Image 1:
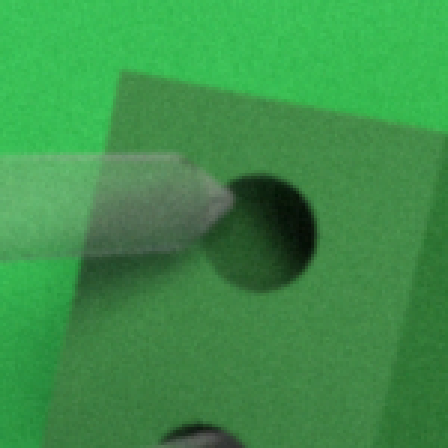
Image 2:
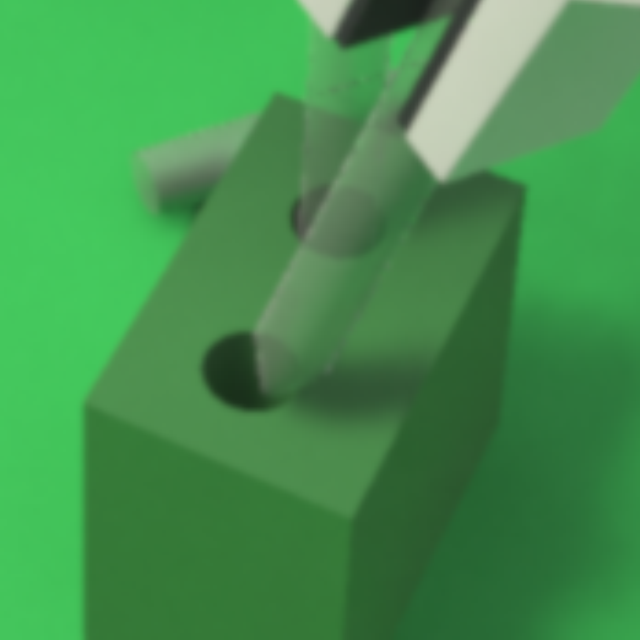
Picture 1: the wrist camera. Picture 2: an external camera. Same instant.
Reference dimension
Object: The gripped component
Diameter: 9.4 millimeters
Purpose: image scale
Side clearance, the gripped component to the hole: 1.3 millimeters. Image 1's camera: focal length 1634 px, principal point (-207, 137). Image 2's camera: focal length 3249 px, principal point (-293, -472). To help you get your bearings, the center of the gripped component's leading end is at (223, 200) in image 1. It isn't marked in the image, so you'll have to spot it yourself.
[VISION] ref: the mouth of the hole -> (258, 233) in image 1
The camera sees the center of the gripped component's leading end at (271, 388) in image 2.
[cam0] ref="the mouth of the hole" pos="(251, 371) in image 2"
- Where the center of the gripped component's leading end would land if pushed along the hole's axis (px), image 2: (270, 398)
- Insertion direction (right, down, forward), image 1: [0.58, 0.05, 0.81]
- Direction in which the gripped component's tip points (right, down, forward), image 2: [-0.21, 0.74, 0.63]
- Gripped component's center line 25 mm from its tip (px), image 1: (53, 206)
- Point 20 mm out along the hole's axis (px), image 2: (256, 260)
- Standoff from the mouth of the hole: 2 mm
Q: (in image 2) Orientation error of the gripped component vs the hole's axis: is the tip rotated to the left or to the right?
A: Left
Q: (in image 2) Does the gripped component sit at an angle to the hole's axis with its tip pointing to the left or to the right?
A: Left
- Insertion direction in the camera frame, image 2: [0.07, 0.79, 0.60]
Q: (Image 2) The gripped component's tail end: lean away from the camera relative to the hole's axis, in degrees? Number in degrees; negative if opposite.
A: 0
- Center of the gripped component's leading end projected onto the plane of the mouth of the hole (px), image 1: (230, 200)
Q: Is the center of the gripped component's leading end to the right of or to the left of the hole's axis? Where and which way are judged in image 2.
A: Right
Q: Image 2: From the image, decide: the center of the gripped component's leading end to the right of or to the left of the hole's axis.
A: Right
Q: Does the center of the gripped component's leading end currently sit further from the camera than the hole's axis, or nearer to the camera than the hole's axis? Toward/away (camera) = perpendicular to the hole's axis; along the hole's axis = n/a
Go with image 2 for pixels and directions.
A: Nearer
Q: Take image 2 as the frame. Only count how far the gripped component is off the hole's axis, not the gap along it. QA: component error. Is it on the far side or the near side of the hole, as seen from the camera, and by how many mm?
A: Near side, 4 mm
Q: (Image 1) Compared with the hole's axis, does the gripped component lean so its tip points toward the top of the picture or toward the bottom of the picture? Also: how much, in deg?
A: Up, 2°
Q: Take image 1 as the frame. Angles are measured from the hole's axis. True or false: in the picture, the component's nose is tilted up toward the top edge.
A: True
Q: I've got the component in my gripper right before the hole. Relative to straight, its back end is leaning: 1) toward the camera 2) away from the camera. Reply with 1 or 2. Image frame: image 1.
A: 2
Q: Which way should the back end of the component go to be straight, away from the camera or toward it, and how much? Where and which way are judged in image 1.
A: Toward the camera, 16 degrees.
